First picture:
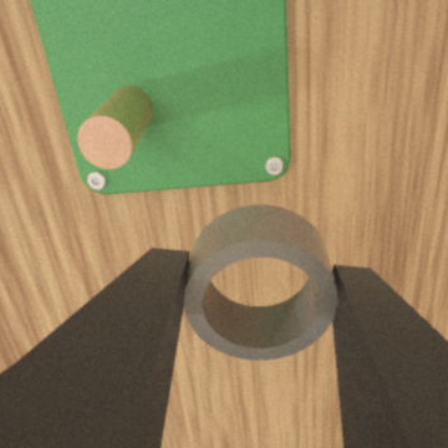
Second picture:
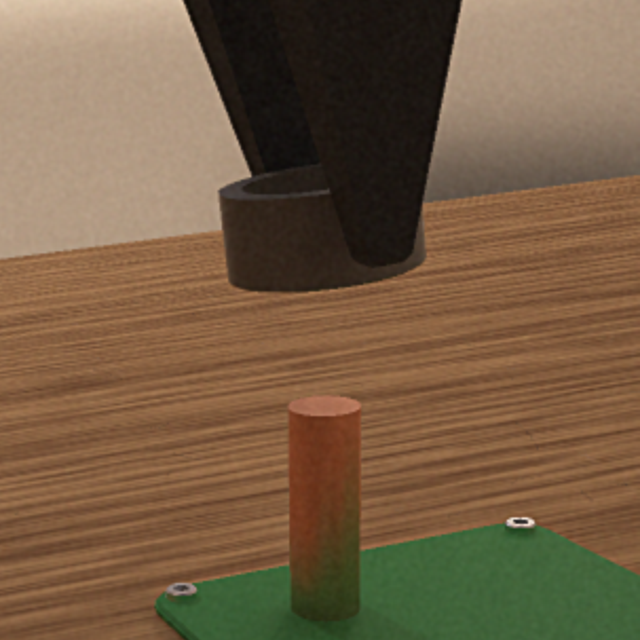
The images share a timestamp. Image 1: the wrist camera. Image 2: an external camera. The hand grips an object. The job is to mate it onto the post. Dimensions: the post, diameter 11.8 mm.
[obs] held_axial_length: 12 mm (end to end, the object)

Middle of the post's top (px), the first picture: (104, 143)
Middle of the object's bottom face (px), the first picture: (259, 265)
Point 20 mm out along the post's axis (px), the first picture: (82, 172)
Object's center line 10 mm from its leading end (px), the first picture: (260, 297)
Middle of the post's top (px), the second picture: (324, 405)
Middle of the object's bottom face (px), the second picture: (325, 269)
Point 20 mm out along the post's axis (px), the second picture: (323, 287)
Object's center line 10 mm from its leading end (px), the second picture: (318, 196)
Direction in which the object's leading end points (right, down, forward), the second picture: [0.16, 0.94, 0.30]
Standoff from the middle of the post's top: 30.6 mm
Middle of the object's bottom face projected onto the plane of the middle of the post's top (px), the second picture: (326, 479)
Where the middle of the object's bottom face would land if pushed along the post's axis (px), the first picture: (253, 204)
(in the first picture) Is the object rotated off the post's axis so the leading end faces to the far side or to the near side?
Near side
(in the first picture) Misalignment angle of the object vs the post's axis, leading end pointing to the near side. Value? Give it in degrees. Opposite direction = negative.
5
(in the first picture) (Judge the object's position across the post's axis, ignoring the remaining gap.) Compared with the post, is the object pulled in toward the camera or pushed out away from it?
Pushed out
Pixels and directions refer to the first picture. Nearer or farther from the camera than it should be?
farther
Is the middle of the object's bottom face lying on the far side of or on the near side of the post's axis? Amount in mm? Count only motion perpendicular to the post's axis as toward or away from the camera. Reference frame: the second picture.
36.9 mm to the near side
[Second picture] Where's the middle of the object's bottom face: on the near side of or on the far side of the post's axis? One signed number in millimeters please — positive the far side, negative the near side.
-36.9
